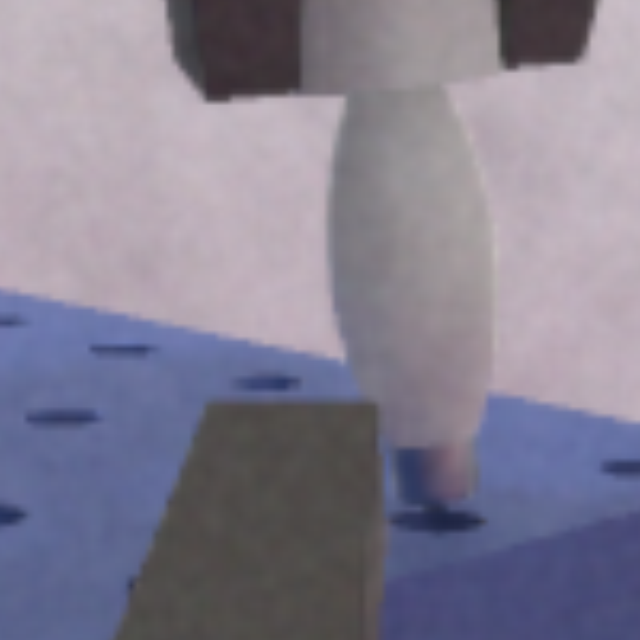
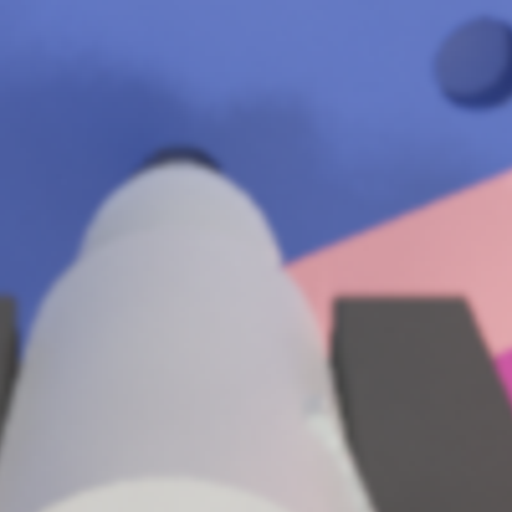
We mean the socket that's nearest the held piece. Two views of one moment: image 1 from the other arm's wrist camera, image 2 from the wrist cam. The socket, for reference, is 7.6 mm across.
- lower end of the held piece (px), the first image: [437, 495]
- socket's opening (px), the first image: [437, 519]
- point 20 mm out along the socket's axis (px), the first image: [442, 276]
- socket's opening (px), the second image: [178, 193]
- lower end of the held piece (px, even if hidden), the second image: [180, 201]
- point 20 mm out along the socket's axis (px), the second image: [208, 289]
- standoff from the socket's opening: 2.0 mm
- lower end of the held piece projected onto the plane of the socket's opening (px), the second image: [178, 193]
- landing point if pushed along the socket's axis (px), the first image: [436, 519]

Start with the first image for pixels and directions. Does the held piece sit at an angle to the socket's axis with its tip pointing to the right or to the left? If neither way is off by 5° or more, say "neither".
right

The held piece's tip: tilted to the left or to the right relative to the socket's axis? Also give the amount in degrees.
right, 7°

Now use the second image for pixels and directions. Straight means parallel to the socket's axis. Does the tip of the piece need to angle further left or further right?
Further left

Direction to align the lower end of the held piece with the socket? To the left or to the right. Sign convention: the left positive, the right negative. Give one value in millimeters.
0.0

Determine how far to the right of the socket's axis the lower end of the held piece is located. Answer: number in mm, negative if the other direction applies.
0.0
